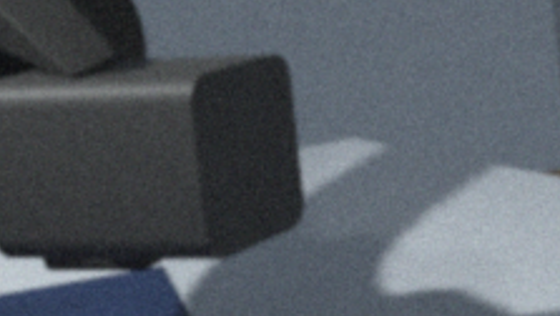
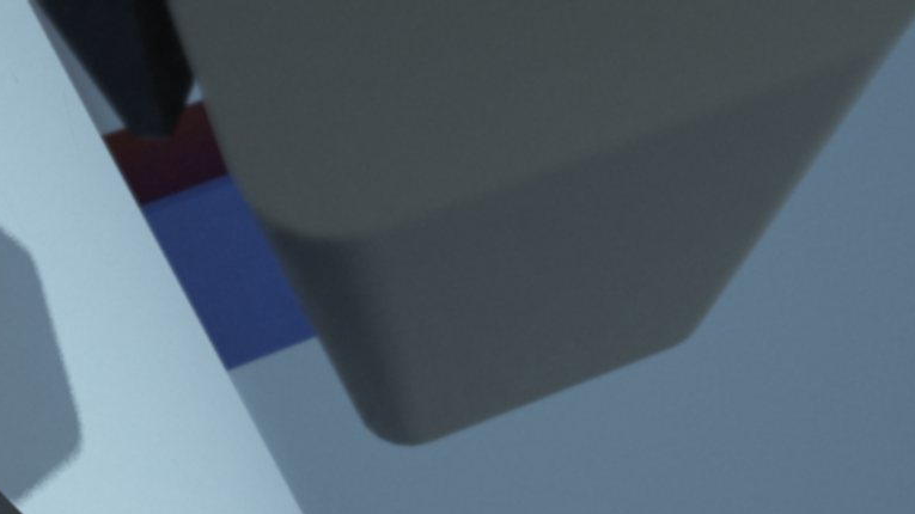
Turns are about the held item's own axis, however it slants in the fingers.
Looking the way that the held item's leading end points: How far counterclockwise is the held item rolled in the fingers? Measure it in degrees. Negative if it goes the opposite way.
22
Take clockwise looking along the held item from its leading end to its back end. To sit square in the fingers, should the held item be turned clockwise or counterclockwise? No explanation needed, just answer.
Counterclockwise
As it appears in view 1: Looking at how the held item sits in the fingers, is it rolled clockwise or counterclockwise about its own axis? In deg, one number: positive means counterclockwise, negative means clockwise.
-22
